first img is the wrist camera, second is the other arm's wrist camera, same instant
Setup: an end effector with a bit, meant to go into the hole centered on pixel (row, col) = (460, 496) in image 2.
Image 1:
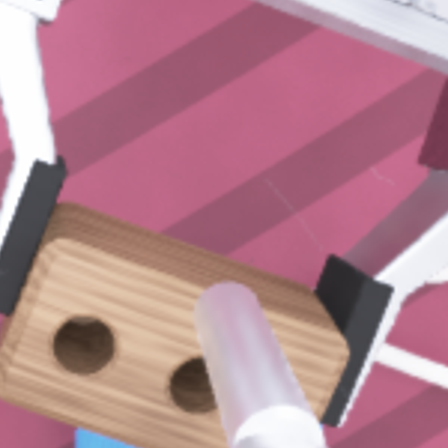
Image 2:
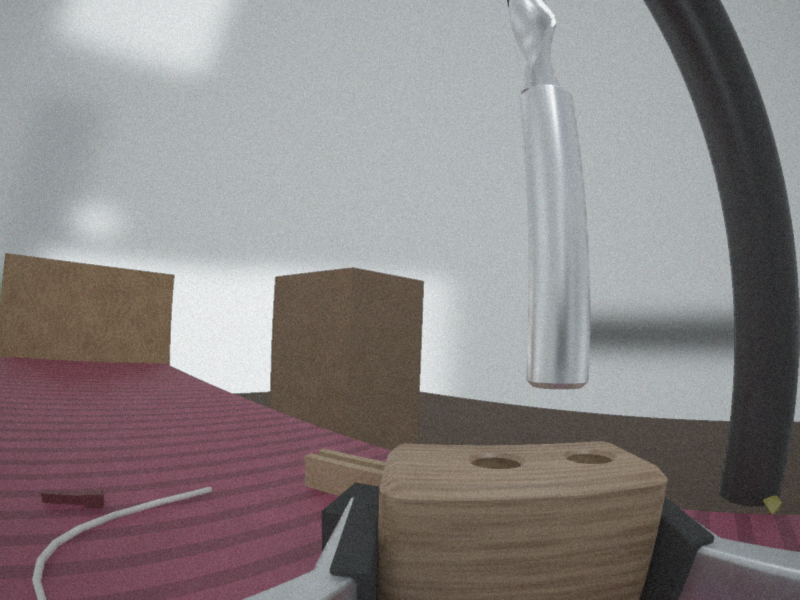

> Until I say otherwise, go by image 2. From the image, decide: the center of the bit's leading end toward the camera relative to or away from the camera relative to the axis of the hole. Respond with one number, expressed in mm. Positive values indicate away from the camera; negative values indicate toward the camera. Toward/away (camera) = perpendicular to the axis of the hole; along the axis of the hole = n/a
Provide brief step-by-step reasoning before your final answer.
Image 2: leading end at (557, 386), hole at (496, 460)
Image 1: leading end at (226, 312), hole at (200, 387)
Let g be the gap along the axis, d the offset away from image 2's camera, and s the offset to the right in image 2
s ≈ 9.1 mm
In image 2 it looks 10.8 mm out along the axis: 0.96 g + 0.28 d - 0.02 s = 10.8
In image 1 it looks 5.9 mm across the axis (right is positive): -0.79 d - 0.61 s = 5.9
Solving: g = 15.7 mm, d = -14.5 mm
So: -14.5

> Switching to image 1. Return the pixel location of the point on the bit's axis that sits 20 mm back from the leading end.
(245, 361)

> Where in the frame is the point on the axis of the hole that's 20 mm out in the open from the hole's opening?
(213, 439)

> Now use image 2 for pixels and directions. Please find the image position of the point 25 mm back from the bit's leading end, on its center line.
(557, 217)

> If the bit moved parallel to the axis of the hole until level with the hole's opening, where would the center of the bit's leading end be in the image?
(547, 489)

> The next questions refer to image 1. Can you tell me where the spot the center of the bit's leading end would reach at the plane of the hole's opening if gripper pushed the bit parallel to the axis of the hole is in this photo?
(213, 280)

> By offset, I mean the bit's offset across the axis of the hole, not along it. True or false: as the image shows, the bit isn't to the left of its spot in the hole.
True

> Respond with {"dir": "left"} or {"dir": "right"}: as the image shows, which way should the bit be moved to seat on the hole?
{"dir": "left"}
